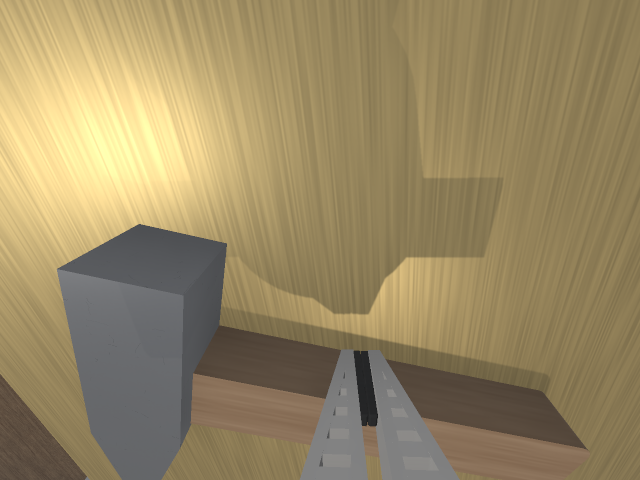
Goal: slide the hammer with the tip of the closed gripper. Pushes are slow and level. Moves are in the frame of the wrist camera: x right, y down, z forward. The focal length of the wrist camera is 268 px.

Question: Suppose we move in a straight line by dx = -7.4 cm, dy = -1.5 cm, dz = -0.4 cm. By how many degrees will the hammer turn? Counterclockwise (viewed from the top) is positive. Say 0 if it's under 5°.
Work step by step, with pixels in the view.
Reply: The push goes from [360, 354] to [139, 313].
In the view, it goes mostly left.
The center of mass is at [179, 368].
The push's line passes above the center of mass.
Pushing left, above the center of mass, turns it counterclockwise.
Answer: 29

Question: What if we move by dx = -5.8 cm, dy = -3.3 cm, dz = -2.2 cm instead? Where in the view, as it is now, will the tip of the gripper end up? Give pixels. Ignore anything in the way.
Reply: [156, 267]
